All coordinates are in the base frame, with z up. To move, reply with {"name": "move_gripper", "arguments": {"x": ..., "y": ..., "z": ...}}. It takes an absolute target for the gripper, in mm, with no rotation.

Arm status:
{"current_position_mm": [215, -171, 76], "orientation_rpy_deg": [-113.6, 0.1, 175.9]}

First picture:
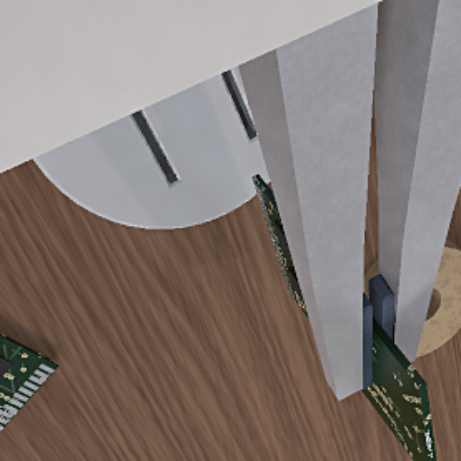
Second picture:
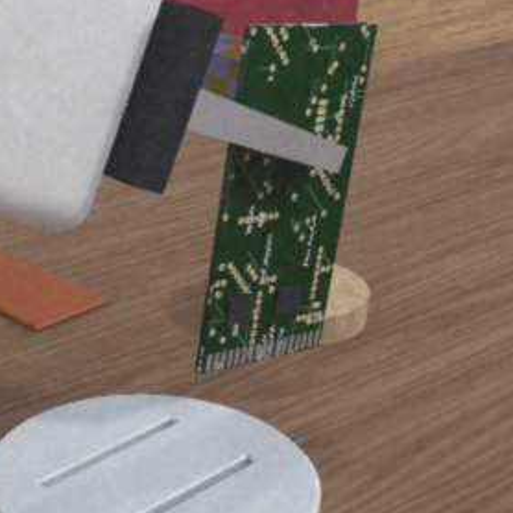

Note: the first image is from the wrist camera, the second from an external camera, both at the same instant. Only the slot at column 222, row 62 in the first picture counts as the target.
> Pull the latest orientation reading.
[-113.6, 0.1, 175.9]
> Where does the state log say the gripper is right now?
[215, -171, 76]
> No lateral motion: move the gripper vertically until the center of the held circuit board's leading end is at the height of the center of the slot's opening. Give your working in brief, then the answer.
Now at [215, -171, 76]
Move by [0, 0, -10]
x: 215 + 0 = 215
y: -171 + 0 = -171
z: 76 - 10 = 66
Answer: {"name": "move_gripper", "arguments": {"x": 215, "y": -171, "z": 66}}
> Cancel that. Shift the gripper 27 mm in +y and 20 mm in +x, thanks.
{"name": "move_gripper", "arguments": {"x": 235, "y": -144, "z": 76}}
